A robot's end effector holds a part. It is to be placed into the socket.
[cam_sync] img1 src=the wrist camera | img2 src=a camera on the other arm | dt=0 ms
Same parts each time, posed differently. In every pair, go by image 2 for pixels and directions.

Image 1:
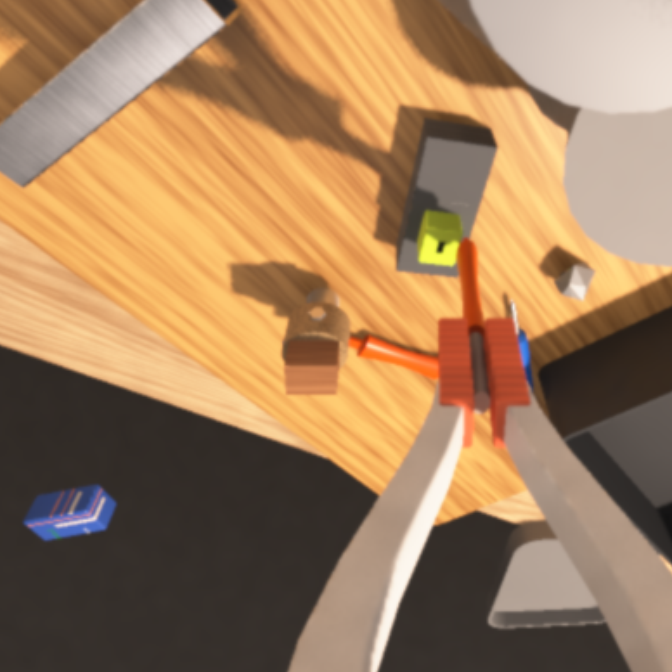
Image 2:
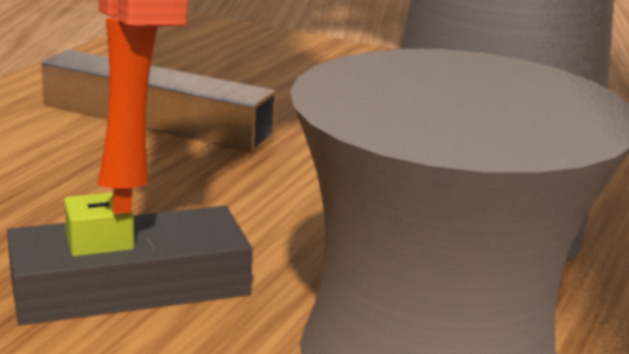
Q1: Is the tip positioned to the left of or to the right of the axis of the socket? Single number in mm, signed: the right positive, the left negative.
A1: 6
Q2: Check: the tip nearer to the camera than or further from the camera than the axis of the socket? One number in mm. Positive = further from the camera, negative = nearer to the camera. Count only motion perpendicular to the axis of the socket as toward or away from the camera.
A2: -8
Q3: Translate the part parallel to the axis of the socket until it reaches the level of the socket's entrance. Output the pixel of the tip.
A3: (121, 217)

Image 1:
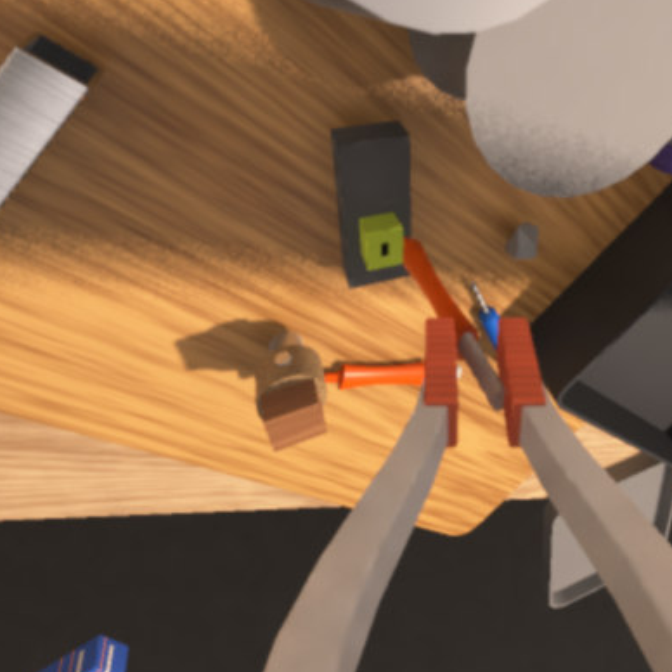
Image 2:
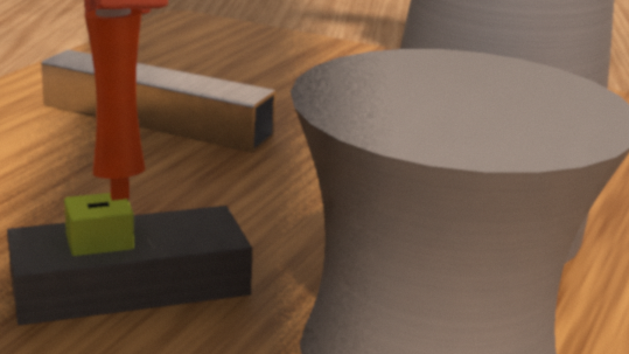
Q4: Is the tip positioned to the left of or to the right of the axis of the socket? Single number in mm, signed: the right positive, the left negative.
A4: 6
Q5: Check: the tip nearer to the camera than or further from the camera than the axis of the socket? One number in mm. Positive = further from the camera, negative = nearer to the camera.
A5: -6
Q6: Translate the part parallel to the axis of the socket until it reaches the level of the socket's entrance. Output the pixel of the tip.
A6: (120, 214)

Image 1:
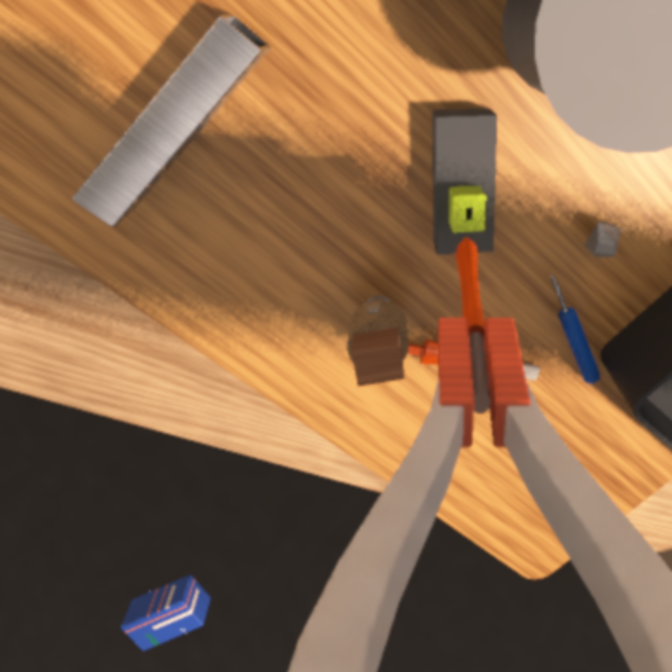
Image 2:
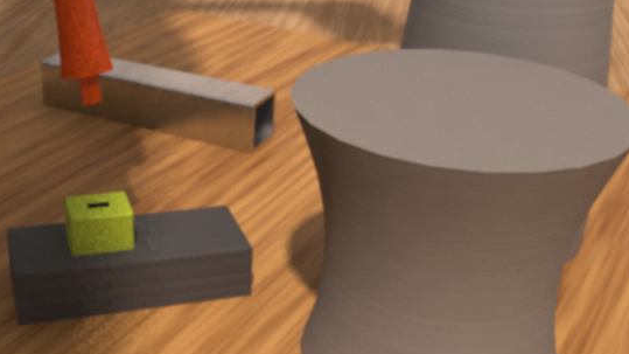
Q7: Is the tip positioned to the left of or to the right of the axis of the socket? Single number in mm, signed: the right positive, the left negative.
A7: 0
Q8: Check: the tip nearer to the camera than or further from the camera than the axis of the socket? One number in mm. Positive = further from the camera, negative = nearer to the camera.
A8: 6
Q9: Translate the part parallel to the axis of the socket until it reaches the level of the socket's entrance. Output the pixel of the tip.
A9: (96, 195)

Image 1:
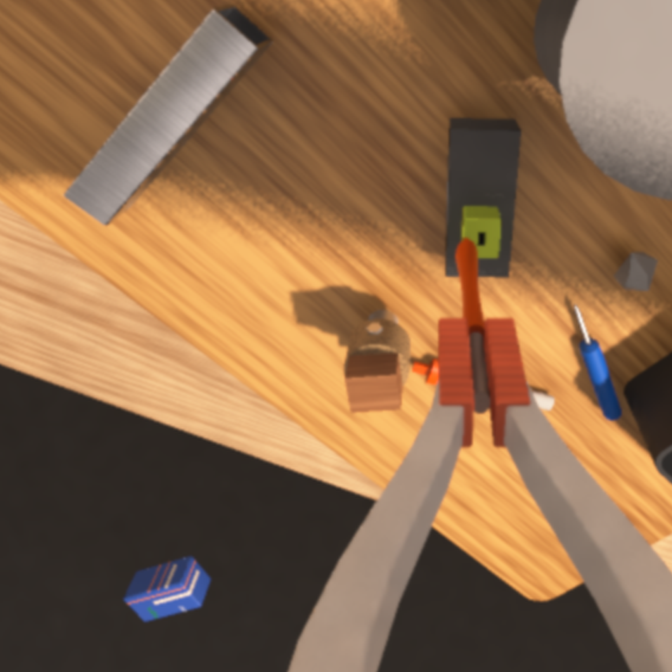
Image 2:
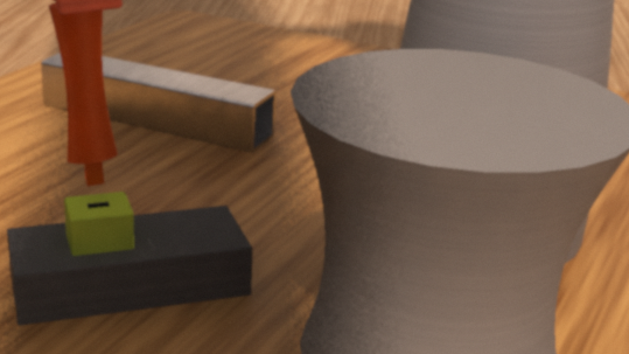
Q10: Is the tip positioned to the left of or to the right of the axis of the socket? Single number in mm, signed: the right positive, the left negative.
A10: -1
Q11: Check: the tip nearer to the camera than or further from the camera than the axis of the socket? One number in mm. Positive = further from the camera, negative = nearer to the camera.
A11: 6
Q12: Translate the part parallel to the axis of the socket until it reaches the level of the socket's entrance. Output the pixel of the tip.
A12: (95, 194)
